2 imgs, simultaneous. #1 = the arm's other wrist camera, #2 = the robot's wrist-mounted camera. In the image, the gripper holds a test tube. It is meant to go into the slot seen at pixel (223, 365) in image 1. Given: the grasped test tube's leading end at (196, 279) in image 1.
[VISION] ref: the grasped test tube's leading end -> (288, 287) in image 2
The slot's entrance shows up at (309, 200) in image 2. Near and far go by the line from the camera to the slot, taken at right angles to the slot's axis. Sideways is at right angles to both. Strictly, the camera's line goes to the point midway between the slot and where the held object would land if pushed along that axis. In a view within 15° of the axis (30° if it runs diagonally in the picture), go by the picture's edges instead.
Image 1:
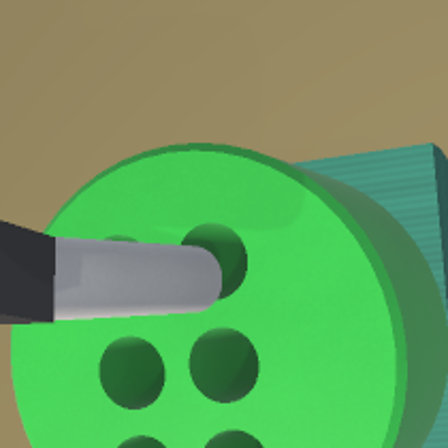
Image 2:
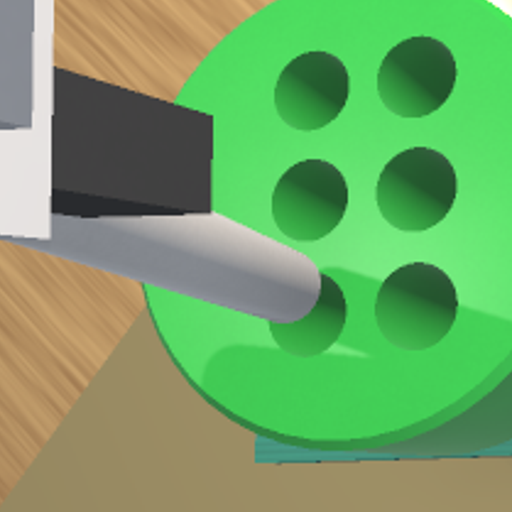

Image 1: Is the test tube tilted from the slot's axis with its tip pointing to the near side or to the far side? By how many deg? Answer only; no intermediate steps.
near side, 6°

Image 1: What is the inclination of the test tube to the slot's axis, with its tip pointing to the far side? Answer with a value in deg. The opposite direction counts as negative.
-6

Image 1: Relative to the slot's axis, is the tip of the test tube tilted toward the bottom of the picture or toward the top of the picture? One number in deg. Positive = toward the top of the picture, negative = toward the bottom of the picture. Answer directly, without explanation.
-1

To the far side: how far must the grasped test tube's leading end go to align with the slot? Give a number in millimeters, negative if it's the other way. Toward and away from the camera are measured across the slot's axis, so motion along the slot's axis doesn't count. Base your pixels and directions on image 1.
-0.3

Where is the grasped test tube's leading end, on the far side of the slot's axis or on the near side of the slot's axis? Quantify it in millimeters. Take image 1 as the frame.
far side, 0.3 mm

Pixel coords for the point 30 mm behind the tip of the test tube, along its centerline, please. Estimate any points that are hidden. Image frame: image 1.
(85, 278)

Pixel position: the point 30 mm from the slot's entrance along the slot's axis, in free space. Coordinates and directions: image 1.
(141, 382)

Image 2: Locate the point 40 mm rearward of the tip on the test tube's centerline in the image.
(144, 232)

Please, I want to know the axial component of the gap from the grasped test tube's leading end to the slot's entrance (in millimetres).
6.5 mm

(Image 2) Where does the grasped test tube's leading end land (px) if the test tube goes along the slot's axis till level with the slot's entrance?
(309, 294)

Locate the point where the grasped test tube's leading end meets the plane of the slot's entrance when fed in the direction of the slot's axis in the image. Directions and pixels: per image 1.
(212, 279)

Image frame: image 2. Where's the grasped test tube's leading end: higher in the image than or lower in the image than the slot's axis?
lower
